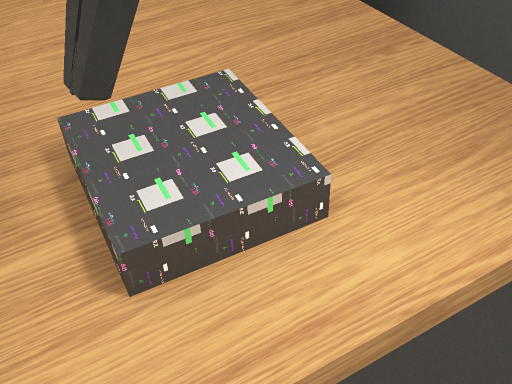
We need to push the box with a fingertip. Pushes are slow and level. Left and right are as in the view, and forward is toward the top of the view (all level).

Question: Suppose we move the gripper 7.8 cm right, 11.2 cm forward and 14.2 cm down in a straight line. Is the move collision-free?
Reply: No.
